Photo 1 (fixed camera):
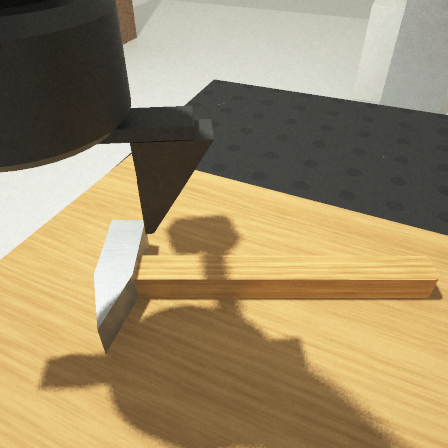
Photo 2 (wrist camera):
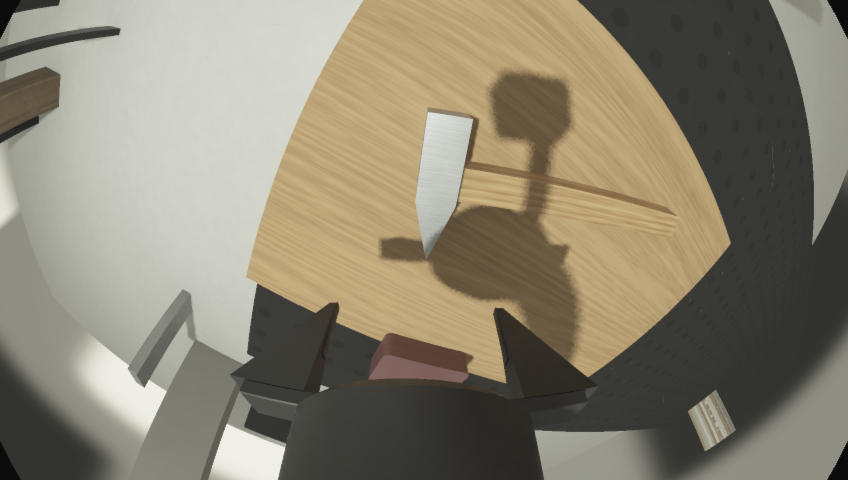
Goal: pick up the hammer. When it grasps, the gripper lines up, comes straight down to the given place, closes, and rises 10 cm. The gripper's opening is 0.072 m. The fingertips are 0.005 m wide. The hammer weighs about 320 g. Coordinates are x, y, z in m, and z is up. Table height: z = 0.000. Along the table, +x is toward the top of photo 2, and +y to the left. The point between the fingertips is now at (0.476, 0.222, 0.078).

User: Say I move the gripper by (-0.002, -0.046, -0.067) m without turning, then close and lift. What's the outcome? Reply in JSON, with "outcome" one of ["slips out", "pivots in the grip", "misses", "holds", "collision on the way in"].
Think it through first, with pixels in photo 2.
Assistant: Open fingertips: (434, 233) and (539, 237)
Their height above the table: 0.011 m
Way in: a finger hits the hammer at (434, 244).
Answer: {"outcome": "collision on the way in"}
